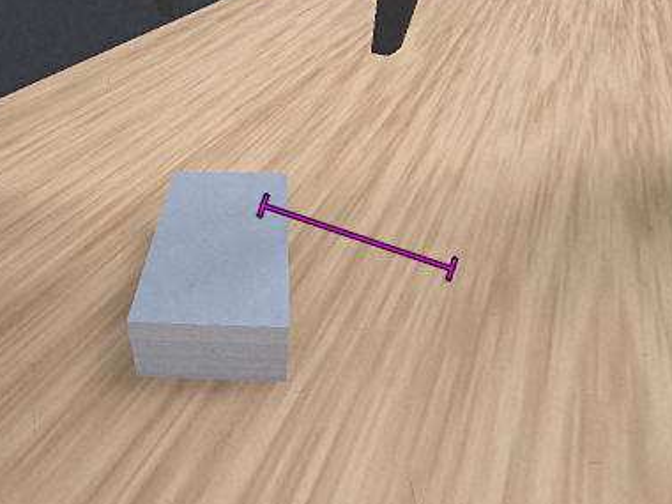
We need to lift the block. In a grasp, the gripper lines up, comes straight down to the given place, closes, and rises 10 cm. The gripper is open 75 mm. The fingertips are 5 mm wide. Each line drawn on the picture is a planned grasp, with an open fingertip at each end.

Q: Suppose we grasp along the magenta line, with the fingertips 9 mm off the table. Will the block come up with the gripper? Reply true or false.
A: false
